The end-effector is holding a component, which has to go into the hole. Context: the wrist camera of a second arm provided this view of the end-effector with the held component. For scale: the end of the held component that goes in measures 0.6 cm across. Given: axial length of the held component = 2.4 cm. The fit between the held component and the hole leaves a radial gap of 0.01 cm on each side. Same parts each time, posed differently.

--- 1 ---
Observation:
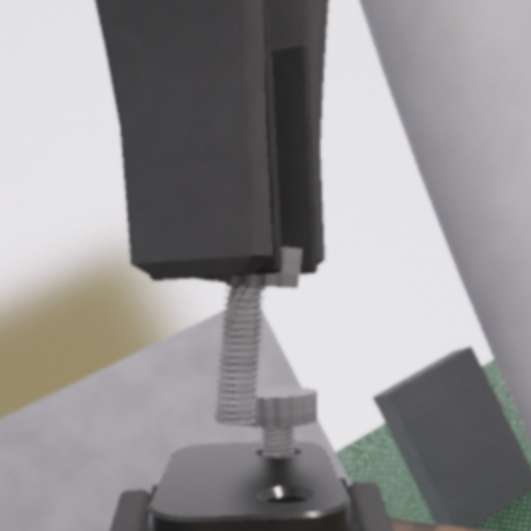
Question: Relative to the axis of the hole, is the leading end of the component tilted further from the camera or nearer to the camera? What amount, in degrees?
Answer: Further, 2.0°

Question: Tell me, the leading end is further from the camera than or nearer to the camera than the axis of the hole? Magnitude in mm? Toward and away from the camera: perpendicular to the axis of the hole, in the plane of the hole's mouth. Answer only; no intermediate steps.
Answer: Further, 0.3 mm

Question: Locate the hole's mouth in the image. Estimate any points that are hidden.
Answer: [286, 494]

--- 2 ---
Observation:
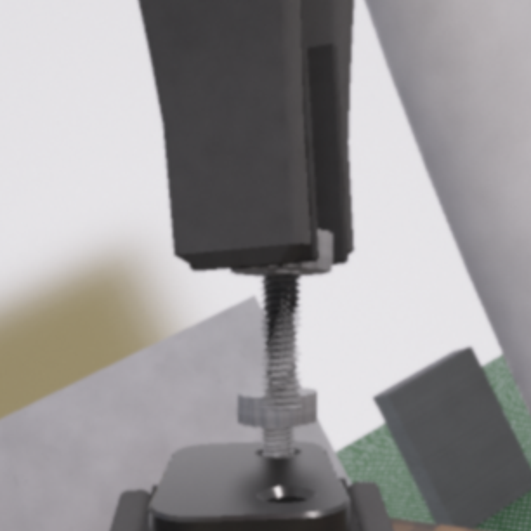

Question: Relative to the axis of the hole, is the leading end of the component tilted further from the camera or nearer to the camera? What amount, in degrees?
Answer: Nearer, 4.8°

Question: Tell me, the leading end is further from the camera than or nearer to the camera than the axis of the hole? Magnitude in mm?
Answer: Further, 1.8 mm

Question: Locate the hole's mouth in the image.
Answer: [286, 494]

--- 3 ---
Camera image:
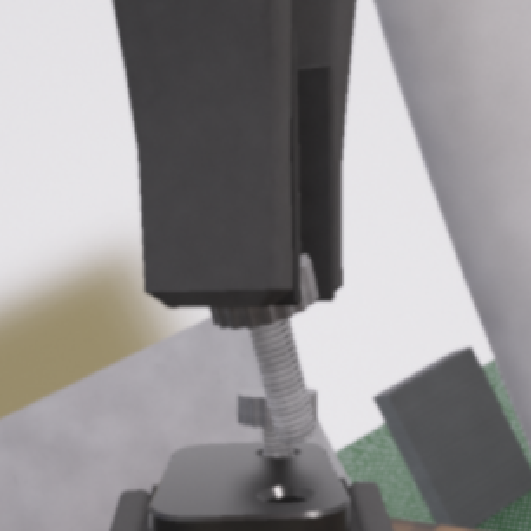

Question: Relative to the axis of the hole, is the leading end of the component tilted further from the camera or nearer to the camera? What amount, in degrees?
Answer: Further, 16.2°

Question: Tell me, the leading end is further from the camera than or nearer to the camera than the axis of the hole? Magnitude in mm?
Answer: Further, 1.5 mm

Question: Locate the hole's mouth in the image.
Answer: [286, 494]

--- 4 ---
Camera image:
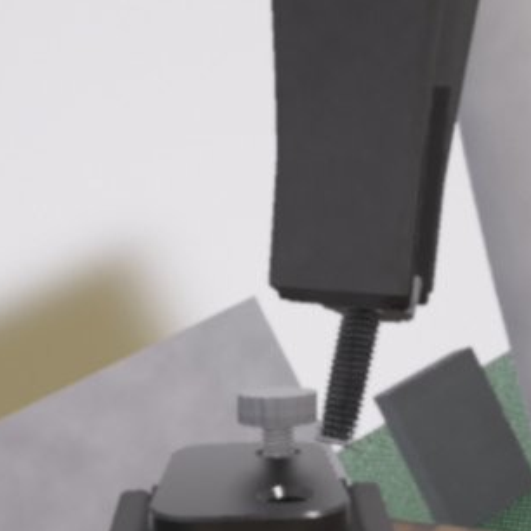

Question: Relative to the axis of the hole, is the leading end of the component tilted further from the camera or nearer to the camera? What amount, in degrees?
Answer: Nearer, 13.8°

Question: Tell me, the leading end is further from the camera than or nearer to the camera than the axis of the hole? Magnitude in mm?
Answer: Nearer, 2.3 mm

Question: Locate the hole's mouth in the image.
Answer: [286, 494]

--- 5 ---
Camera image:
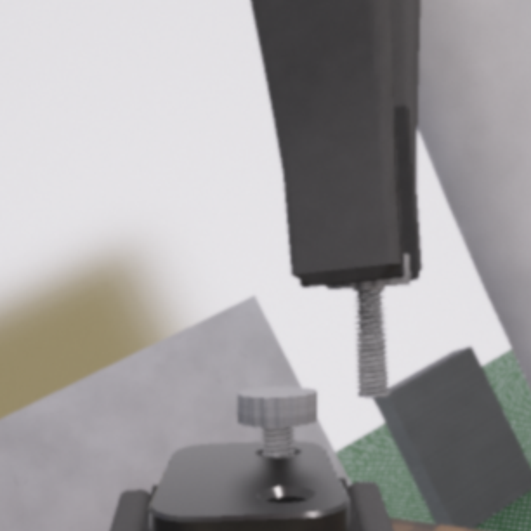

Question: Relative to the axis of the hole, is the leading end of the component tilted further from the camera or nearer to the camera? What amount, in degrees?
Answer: Nearer, 0.6°

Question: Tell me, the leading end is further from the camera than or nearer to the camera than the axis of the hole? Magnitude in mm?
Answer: Further, 30.8 mm

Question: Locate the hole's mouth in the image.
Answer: [286, 494]

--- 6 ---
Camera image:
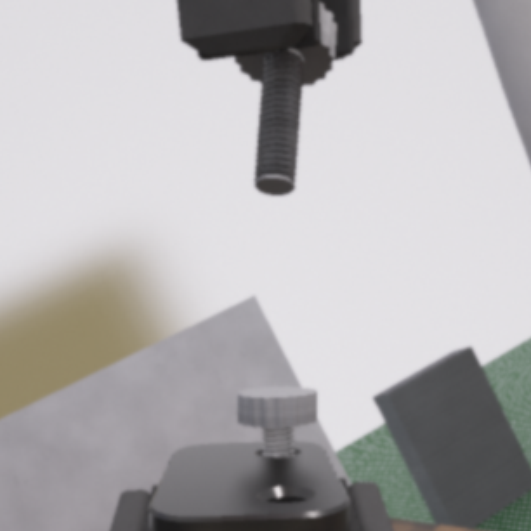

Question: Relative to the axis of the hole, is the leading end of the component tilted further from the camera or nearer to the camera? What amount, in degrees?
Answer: Nearer, 18.4°

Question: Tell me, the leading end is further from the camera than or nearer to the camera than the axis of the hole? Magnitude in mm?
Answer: Further, 3.6 mm

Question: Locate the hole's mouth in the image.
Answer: [286, 494]

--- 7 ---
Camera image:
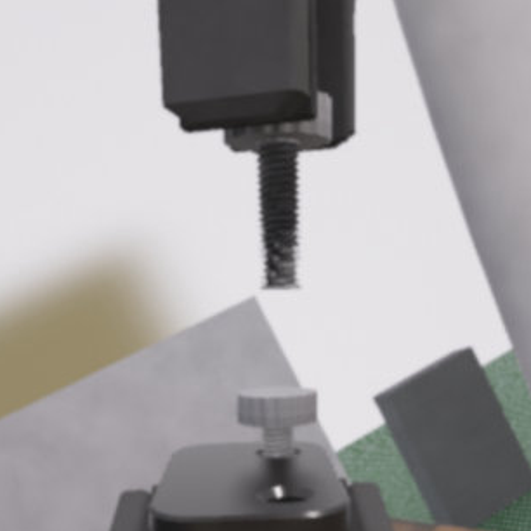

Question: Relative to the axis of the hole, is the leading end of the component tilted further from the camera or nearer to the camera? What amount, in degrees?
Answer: 0.0°

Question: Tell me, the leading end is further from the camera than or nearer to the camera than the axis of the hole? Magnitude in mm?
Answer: 0.0 mm

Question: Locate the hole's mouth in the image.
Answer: [286, 494]

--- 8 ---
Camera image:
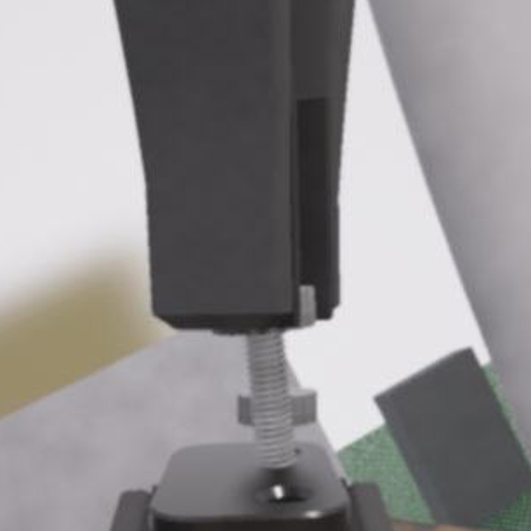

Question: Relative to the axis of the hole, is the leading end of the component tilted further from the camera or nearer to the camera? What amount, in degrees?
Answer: Further, 2.5°

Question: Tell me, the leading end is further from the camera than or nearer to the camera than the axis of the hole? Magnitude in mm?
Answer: Further, 0.4 mm

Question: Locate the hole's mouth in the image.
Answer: [286, 494]
